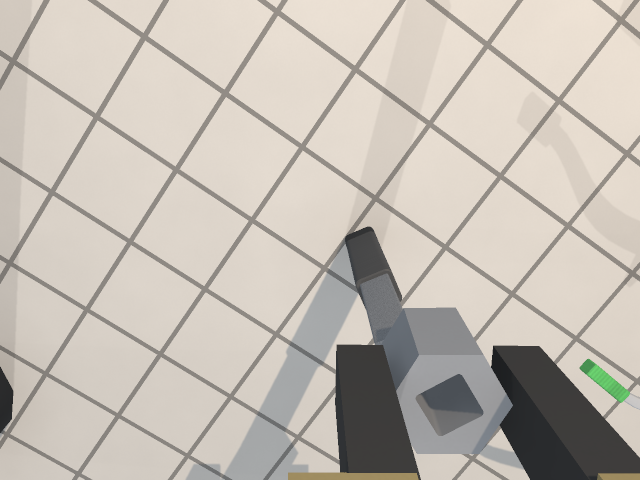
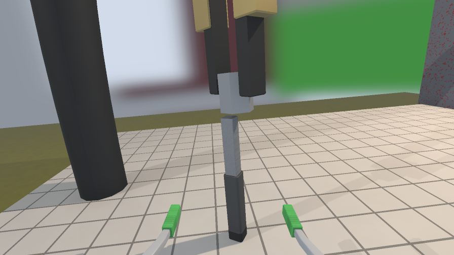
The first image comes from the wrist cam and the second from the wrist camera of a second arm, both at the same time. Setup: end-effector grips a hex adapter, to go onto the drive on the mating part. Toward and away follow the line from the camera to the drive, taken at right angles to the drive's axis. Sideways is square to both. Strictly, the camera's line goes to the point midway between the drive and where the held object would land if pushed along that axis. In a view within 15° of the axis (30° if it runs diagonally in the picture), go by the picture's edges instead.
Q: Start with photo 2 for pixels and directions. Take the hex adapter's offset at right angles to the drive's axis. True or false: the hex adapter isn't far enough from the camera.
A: True
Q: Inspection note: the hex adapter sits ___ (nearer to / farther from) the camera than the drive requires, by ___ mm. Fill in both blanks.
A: Nearer to, 3.5 mm
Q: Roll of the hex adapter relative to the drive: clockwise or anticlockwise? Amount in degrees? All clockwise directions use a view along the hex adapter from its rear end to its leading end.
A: anticlockwise, 8°
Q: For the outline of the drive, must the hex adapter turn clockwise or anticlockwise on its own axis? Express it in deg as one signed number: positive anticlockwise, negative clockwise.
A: -8
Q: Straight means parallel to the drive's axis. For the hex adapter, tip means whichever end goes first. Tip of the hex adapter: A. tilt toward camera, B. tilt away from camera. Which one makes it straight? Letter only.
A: B
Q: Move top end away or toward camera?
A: toward
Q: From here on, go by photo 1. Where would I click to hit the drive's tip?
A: (399, 353)
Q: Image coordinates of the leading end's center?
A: (428, 349)
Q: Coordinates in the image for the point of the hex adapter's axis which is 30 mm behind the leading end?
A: (446, 396)
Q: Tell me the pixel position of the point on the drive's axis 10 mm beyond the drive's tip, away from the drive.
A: (404, 367)
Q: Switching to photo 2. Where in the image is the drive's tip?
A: (229, 117)
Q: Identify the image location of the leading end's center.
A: (237, 111)
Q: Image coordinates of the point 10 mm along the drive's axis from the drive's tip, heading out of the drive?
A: (228, 106)
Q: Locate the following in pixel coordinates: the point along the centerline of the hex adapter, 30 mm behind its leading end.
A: (235, 78)
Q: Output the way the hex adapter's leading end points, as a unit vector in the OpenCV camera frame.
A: [0.08, 0.97, 0.22]
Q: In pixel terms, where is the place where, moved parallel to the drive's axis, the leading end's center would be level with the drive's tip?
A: (237, 117)
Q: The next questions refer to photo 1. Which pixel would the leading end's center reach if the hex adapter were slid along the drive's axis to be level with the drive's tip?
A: (425, 341)
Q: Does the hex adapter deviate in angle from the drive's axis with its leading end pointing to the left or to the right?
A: right
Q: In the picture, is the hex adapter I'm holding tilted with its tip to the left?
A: No
